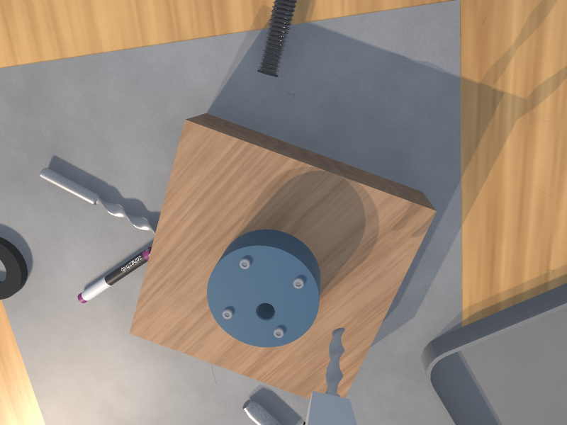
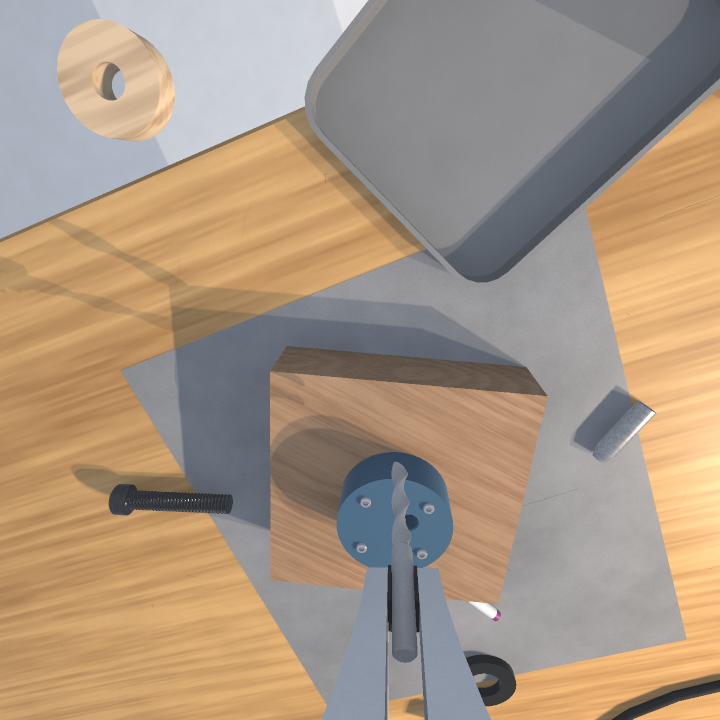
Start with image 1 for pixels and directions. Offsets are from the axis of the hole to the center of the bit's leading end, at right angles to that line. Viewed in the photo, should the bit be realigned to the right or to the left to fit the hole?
Left
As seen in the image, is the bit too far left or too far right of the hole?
Too far right
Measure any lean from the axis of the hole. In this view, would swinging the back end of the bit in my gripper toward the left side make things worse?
Yes
